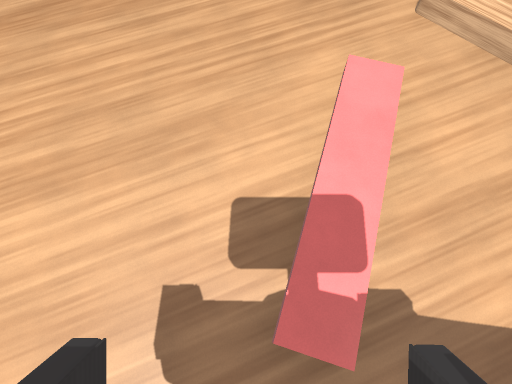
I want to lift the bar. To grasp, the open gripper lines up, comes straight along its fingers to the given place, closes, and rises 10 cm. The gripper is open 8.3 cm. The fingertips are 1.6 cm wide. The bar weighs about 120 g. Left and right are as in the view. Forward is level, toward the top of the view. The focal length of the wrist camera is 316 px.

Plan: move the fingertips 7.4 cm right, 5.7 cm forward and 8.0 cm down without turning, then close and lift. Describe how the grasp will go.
A finger hits the bar on the way in.

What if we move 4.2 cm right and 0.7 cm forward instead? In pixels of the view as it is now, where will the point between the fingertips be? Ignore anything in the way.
(406, 342)
